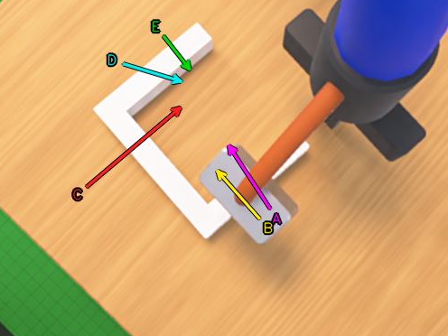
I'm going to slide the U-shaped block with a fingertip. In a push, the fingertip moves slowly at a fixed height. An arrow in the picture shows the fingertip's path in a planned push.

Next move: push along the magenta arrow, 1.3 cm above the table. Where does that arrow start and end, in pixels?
From (269, 208) to (229, 146)

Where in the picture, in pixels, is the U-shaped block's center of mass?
(188, 141)

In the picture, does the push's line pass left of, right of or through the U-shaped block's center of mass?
Right of it

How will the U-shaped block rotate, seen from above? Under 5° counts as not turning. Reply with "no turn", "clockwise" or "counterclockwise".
counterclockwise
